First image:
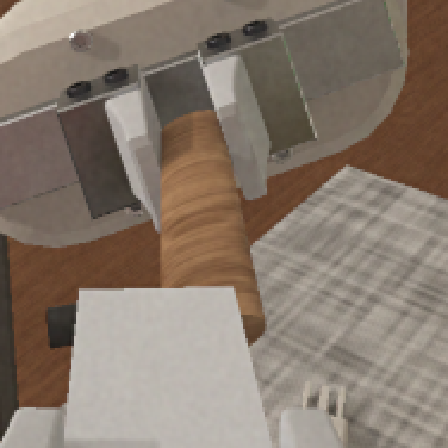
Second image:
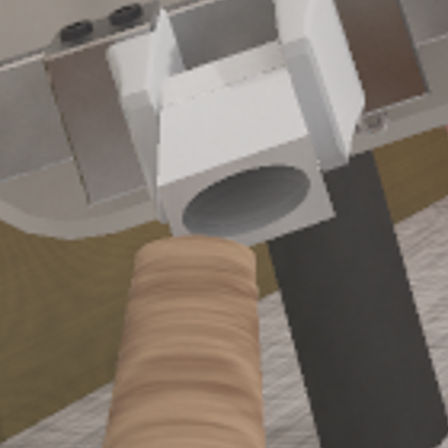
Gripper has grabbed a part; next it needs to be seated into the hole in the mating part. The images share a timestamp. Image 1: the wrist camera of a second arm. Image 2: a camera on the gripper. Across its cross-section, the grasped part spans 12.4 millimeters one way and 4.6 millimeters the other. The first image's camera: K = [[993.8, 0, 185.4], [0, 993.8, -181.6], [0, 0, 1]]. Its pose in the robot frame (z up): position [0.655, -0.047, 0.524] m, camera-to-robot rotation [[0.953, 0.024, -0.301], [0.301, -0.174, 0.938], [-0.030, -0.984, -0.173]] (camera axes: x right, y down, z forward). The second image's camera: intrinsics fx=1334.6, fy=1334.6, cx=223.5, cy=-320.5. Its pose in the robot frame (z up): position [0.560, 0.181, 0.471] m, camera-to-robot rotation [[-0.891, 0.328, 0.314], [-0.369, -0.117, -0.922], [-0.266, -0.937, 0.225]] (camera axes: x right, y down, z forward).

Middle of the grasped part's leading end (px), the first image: (214,341)
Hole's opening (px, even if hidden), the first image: (156,330)
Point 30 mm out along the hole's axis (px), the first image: (149,224)
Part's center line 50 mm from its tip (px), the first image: (197,183)
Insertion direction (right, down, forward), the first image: [0.06, -0.02, -1.00]
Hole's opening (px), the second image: (246,201)
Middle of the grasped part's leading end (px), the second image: (195,257)
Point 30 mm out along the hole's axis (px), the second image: (264,326)
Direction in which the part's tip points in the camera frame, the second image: [0.00, 0.04, 1.00]
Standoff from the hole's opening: 2.9 mm
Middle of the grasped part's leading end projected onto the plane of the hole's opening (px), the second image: (195,247)
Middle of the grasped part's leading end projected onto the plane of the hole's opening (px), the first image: (216,354)

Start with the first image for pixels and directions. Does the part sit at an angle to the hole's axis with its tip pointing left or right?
Left

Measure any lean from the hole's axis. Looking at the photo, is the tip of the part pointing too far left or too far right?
It's pointing too far left.

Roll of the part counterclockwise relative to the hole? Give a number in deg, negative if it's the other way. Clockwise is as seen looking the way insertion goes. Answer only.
-19

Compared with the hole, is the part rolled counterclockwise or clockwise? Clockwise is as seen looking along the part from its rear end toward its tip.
Clockwise

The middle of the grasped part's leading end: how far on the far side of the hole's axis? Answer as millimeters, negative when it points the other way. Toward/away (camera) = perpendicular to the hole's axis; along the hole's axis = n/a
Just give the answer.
3.6

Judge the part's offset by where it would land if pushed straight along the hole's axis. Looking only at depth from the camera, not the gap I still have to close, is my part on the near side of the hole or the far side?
It's on the far side.

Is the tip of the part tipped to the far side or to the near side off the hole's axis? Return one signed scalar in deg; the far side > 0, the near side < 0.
0

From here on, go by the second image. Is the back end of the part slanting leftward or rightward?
It slants leftward.

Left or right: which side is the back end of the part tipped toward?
Left
